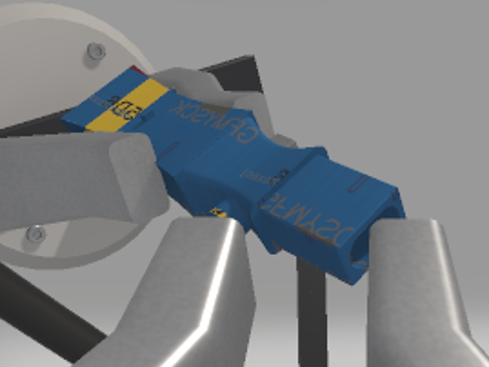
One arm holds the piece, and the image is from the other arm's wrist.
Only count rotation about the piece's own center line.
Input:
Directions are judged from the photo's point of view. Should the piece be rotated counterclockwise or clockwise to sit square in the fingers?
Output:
Clockwise
